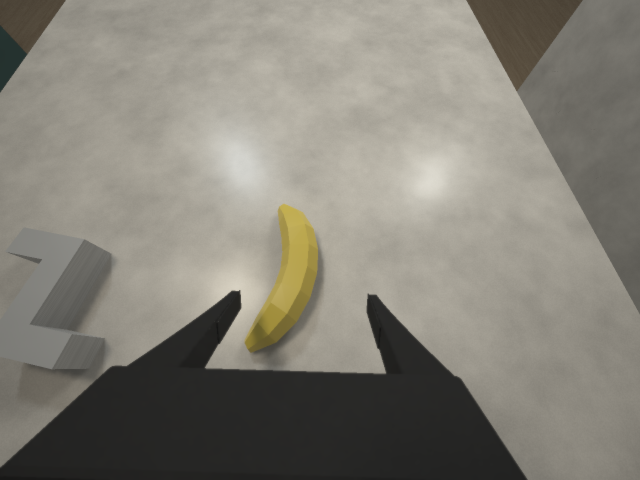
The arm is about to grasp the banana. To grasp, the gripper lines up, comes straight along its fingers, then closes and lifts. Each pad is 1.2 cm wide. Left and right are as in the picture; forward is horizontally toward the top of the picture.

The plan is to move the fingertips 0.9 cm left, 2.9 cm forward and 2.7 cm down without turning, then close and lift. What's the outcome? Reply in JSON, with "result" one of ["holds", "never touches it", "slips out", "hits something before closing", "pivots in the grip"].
{"result": "holds"}

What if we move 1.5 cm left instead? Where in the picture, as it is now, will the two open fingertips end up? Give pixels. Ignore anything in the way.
(214, 299) and (340, 302)
